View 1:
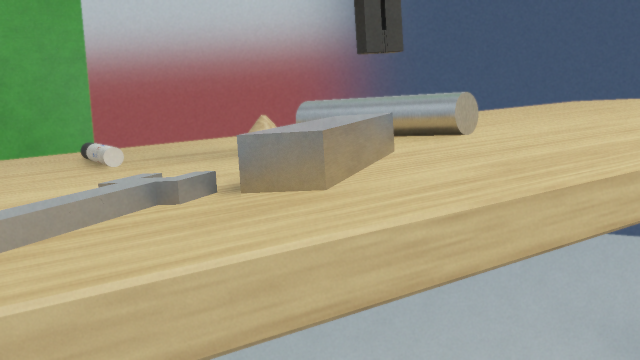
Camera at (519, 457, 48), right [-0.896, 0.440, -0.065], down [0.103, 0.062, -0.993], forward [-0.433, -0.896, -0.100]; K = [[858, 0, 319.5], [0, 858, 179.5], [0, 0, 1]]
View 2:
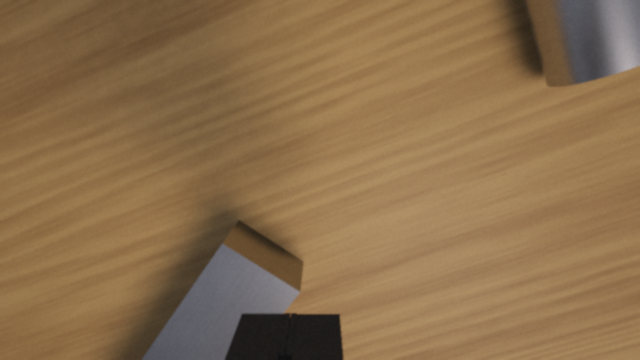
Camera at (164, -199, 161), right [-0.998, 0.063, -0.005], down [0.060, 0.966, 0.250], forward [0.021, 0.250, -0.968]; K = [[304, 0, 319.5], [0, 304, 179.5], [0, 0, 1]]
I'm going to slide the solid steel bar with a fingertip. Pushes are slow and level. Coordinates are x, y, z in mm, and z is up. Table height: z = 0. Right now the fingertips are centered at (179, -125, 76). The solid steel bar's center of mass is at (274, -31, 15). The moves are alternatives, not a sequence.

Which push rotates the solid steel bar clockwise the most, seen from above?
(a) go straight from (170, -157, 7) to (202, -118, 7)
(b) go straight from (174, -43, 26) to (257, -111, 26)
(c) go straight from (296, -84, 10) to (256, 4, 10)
(c)

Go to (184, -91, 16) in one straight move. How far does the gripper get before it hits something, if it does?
About 54 mm
